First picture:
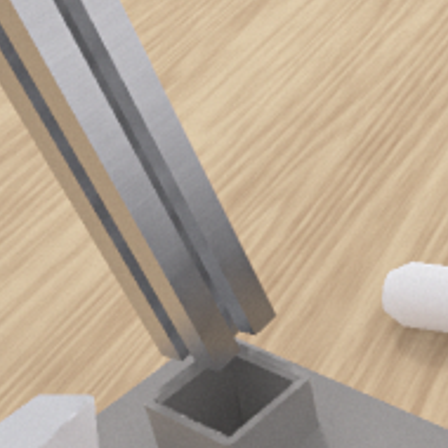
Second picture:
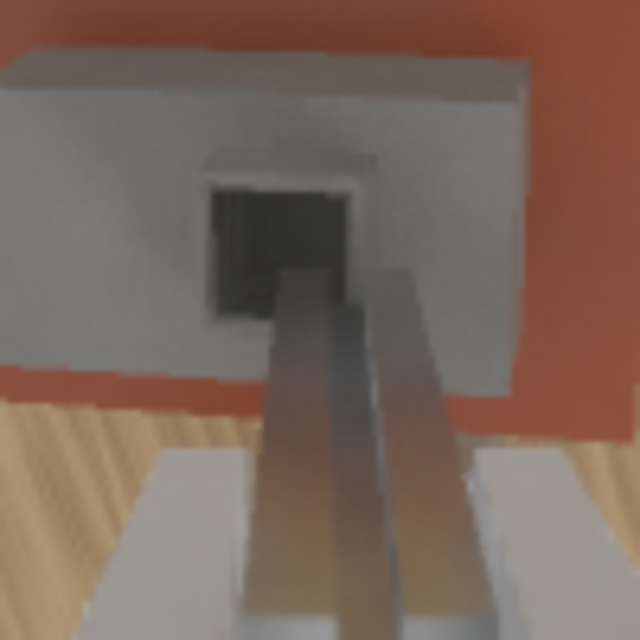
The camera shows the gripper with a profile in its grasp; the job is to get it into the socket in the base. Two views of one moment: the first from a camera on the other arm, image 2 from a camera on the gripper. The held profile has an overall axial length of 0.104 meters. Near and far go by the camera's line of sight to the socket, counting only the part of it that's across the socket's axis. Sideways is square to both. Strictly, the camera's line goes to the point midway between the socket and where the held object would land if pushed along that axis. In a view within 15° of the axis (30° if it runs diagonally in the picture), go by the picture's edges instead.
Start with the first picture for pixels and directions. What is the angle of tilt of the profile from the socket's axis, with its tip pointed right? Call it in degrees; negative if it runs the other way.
12.3
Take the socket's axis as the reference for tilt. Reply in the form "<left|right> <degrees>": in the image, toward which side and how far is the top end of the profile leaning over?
left 12.3
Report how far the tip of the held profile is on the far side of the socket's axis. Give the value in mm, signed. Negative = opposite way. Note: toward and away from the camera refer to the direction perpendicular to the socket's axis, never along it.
11.2
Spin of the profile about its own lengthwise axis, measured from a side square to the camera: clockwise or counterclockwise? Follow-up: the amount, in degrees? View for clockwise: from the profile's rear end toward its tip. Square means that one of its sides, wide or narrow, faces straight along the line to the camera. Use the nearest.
Counterclockwise, 29.6°
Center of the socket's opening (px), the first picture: (227, 388)
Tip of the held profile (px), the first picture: (219, 335)
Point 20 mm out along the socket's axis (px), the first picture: (202, 291)
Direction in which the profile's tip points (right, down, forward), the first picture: [0.29, 0.74, 0.60]
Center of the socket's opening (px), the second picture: (277, 258)
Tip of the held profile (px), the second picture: (344, 331)
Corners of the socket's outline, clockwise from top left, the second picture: (209, 190), (344, 196), (344, 326), (213, 318)
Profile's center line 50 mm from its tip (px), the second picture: (352, 460)
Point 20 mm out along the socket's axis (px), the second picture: (239, 317)
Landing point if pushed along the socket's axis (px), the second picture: (348, 322)
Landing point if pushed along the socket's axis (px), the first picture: (222, 348)
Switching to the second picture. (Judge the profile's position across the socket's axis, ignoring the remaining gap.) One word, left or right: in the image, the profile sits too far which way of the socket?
right
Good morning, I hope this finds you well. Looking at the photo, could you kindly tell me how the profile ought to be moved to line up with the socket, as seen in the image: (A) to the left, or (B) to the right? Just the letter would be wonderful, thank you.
A
